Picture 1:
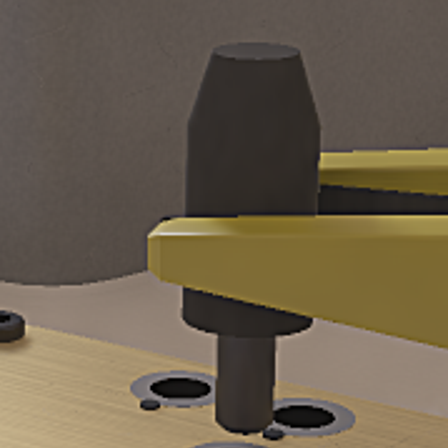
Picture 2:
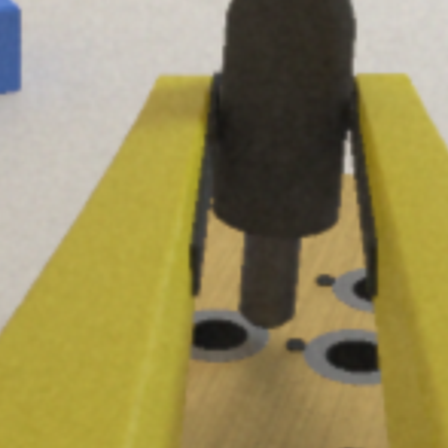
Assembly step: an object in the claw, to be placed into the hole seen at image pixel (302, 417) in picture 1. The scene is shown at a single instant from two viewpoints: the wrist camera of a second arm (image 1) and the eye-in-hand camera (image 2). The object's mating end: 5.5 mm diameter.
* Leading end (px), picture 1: (243, 428)
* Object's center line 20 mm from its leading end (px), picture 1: (250, 226)
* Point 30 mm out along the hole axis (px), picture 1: (311, 122)
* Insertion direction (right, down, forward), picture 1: [0.05, 0.95, 0.31]
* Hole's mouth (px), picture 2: (357, 356)
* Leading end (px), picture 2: (266, 318)
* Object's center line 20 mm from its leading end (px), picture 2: (282, 119)
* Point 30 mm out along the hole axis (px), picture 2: (371, 47)
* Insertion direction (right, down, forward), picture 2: [-0.03, 0.99, 0.17]
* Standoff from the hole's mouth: 1.7 mm
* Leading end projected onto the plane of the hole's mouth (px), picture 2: (265, 335)
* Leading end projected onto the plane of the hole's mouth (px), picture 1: (243, 444)
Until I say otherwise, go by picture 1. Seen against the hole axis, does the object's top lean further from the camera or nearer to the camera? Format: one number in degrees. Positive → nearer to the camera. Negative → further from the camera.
-3
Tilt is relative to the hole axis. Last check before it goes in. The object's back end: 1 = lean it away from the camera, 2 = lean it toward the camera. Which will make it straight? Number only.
2
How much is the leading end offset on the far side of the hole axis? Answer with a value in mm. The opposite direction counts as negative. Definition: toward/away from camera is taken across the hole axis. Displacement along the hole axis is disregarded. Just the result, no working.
-7.5
